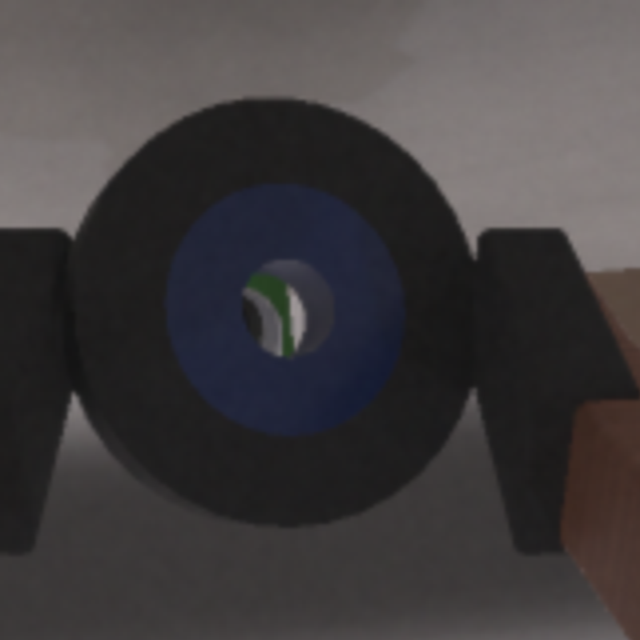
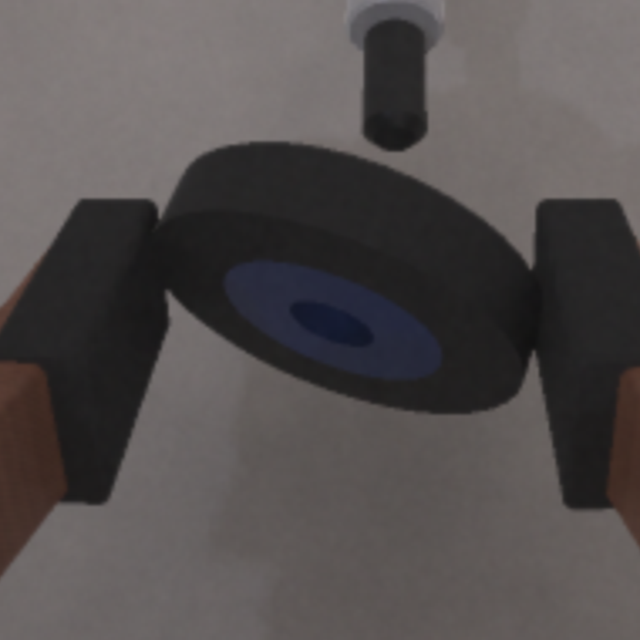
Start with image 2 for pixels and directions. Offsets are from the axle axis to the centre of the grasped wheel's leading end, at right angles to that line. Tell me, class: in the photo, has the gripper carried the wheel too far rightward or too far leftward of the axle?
It has carried it too far leftward.

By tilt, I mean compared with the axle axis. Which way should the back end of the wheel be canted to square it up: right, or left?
It should be canted right.

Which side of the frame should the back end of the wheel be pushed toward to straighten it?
Right

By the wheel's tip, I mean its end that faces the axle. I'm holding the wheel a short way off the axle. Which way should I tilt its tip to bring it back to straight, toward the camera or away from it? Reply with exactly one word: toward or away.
away

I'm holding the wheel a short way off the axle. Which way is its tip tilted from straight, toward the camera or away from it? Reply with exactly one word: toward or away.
toward
